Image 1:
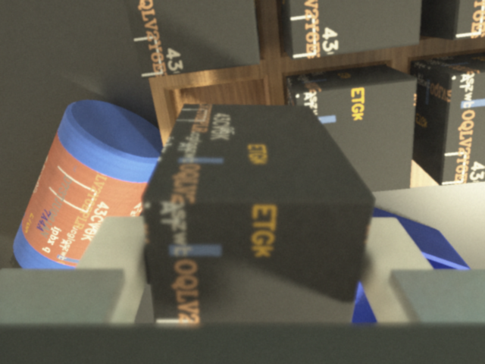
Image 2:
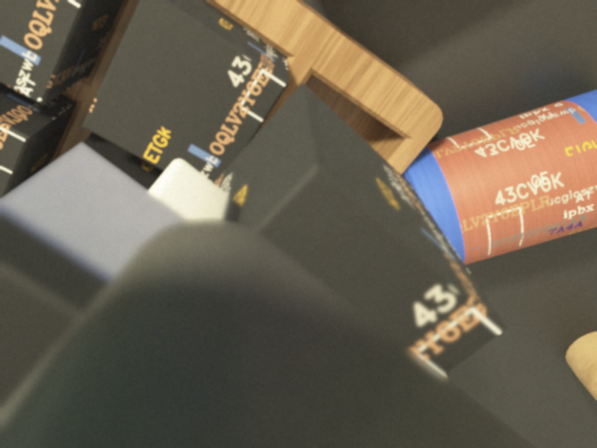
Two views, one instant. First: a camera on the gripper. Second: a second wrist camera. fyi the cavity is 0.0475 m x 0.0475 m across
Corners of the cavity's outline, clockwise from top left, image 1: (167, 90), (263, 79), (272, 170), (185, 178)

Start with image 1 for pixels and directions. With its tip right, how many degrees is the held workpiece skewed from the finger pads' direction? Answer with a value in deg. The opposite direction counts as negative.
0
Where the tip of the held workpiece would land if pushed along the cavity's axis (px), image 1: (248, 129)
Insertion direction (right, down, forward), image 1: [0.04, -0.41, 0.91]
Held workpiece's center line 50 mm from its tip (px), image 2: (315, 269)
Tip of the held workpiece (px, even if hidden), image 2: (307, 187)

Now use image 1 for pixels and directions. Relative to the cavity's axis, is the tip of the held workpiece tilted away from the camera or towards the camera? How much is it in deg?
Towards, 1°

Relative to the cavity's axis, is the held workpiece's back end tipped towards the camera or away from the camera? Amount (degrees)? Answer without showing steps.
Away, 1°

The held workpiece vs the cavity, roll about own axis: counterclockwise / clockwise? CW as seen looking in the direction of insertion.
Clockwise
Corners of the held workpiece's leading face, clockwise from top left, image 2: (302, 85), (406, 182), (310, 272), (208, 193)
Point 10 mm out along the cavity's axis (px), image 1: (220, 137)

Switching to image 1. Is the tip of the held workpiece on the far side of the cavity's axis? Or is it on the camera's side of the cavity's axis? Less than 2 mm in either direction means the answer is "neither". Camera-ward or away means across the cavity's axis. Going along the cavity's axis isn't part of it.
Camera's side

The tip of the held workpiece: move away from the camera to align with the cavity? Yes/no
Yes
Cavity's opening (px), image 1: (222, 131)
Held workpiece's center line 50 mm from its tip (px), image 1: (250, 231)
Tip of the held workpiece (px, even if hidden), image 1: (245, 161)
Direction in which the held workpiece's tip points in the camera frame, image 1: [-0.02, -0.44, 0.90]
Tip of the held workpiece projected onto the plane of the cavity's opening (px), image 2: (299, 138)
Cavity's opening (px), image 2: (326, 156)

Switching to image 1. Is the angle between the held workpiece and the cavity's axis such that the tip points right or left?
Left

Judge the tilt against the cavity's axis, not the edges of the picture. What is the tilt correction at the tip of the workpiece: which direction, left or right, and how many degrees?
Right, 4°
